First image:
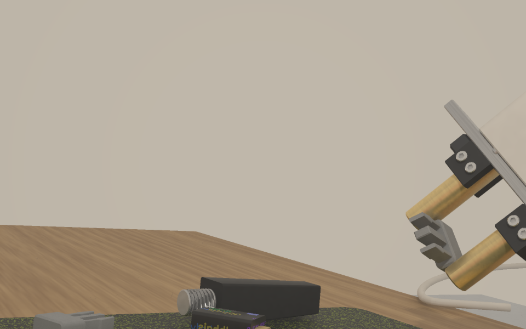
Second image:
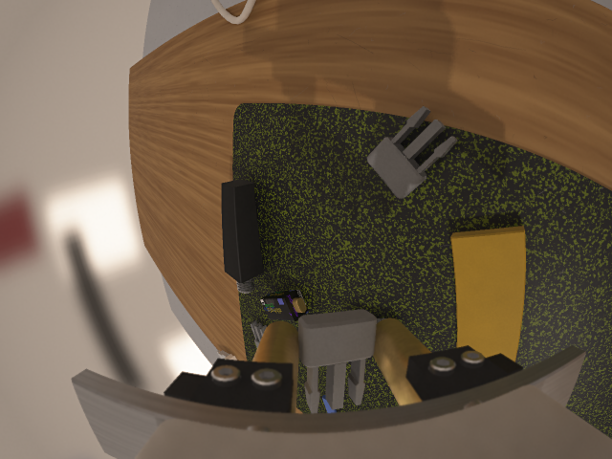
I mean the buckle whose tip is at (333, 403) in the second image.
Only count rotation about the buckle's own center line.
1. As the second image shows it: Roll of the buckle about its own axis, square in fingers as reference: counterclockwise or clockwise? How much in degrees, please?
14° counterclockwise
